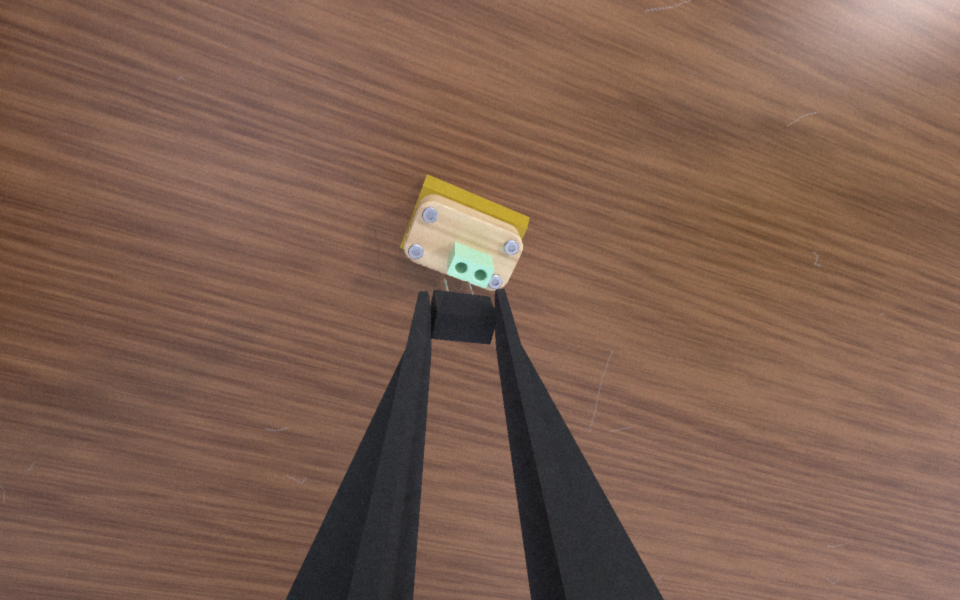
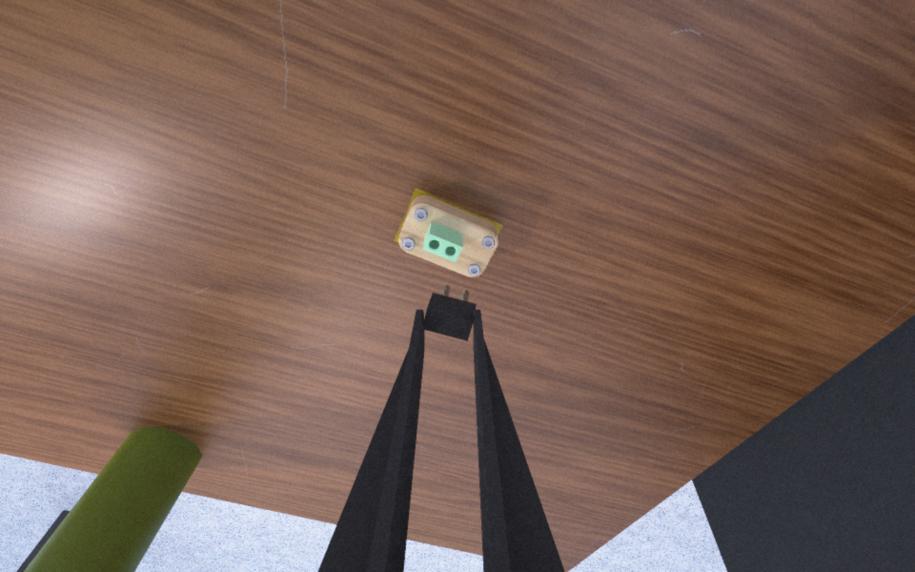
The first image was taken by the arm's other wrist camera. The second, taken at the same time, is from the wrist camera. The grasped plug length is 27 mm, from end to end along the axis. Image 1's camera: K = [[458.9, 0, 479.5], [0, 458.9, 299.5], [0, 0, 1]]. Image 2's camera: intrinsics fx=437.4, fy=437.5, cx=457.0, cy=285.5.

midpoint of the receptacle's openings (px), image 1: (470, 272)
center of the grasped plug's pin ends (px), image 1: (453, 283)
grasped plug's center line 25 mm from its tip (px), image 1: (463, 324)
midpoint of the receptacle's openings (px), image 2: (442, 248)
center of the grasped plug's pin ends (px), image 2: (456, 290)
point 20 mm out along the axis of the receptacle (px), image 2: (441, 268)
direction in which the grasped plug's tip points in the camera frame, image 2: [0.11, -0.44, 0.89]
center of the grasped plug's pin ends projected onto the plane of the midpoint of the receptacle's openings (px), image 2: (456, 261)
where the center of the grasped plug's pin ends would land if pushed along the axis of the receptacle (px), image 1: (454, 255)
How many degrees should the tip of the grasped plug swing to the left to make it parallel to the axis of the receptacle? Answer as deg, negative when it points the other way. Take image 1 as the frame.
-6.4
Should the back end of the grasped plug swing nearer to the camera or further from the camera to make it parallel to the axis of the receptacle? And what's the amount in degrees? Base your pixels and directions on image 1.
nearer, 3.8°
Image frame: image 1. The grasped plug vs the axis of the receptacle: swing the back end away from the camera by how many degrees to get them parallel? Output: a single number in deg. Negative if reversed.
-3.8
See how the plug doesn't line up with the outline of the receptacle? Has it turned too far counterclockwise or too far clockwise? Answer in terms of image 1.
counterclockwise
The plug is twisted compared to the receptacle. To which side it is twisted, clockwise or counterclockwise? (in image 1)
Counterclockwise
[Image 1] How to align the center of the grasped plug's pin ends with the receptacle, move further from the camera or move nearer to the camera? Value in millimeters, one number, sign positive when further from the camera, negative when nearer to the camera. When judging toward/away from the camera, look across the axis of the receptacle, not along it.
6.9
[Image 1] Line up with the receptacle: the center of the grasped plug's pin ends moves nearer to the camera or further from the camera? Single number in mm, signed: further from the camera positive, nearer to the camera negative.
6.9
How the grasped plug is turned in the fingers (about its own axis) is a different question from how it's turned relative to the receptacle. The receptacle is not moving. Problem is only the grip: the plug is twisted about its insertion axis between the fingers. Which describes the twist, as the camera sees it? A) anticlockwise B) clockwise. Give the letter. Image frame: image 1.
B
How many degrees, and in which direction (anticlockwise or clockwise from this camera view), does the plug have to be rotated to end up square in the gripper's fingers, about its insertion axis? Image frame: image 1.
13.3°, anticlockwise
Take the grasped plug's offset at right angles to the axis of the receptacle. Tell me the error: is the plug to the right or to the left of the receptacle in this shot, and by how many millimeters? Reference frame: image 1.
To the left, 6.1 millimeters
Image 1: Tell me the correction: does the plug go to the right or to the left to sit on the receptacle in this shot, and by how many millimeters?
To the right, 6.1 millimeters
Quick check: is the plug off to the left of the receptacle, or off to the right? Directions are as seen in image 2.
It's off to the right.
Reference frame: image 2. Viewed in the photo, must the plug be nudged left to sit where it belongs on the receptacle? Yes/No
Yes
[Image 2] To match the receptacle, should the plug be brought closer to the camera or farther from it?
Closer
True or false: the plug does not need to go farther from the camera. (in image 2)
True
